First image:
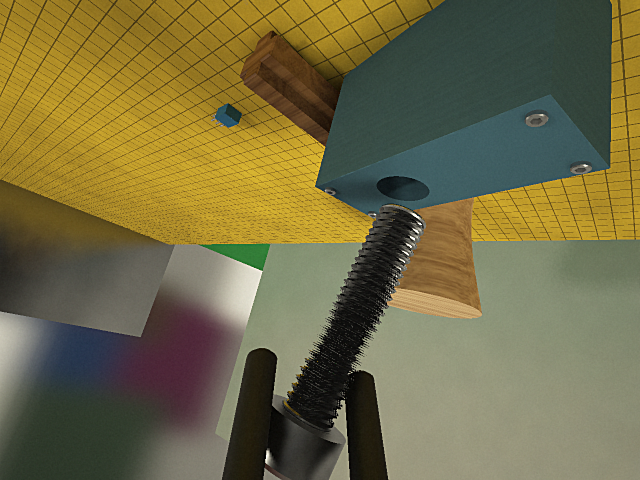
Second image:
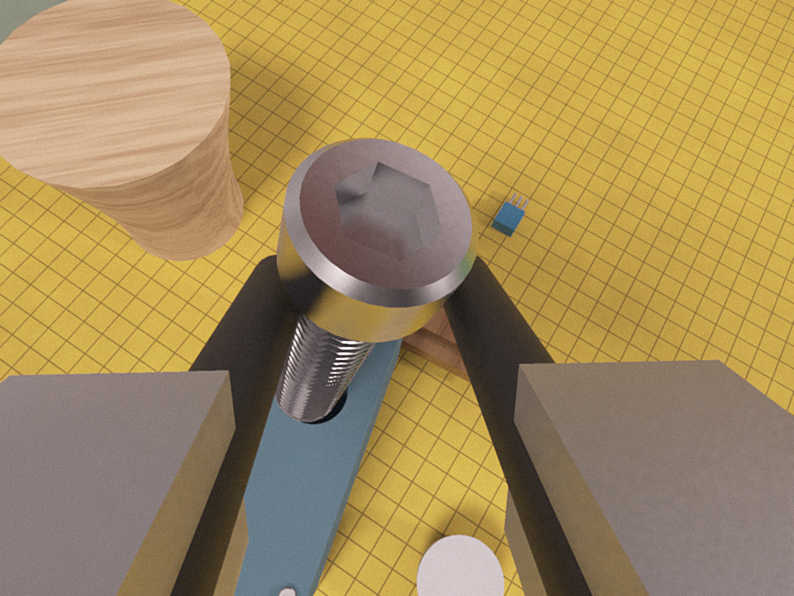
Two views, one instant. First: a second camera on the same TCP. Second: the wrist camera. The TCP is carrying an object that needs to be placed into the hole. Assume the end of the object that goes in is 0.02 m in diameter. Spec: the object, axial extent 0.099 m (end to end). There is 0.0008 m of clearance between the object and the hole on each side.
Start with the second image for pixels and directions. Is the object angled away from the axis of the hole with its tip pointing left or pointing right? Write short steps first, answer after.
Tip at (305, 390)
50 mm back along its center line: (333, 329)
If it were straight, that would be at (283, 349)
The difference has a component of 48.9 px right
At about 4.47 px/mm, that's 48.9 / 4.47 = 10.9 mm
Its back end leans asin(10.9 / 50) = 13° that way, so its tip points left
Answer: Left

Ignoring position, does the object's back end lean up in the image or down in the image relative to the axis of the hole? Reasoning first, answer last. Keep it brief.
Tip at (305, 390)
50 mm back along its center line: (333, 329)
If it were straight, that would be at (283, 349)
The difference has a component of 22.2 px up in the image
At about 4.29 px/mm, that's 22.2 / 4.29 = 5.2 mm
Its back end leans asin(5.2 / 50) = 6° that way, so its tip points down in the image
Answer: Up

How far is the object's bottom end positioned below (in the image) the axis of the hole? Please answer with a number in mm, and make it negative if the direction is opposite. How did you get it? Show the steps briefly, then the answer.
Tip at (305, 390), hole at (315, 391)
Gap along the axis ≈ 12.1 mm
Pushed straight in, it lands at (309, 397)
Its miss has a component of 6.4 px down in the image
Scale that way ≈ 3.04 px/mm
Offset = 6.4 / 3.04 = 2.1 mm
Answer: 2.1

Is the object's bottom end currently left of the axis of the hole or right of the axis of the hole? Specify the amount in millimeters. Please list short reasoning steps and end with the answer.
Tip at (305, 390), hole at (315, 391)
Gap along the axis ≈ 12.1 mm
Pushed straight in, it lands at (309, 397)
Its miss has a component of 5.2 px left
Scale that way ≈ 3.05 px/mm
Offset = 5.2 / 3.05 = 1.7 mm
Answer: Left, 1.7 mm
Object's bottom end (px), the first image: (403, 216)
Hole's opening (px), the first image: (402, 189)
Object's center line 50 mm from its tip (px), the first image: (347, 331)
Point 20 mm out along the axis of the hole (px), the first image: (393, 234)
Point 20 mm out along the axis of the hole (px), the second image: (309, 379)
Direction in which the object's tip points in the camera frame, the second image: [-0.27, 0.43, 0.86]
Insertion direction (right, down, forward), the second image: [-0.06, 0.34, 0.94]
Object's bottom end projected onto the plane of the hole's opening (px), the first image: (408, 188)
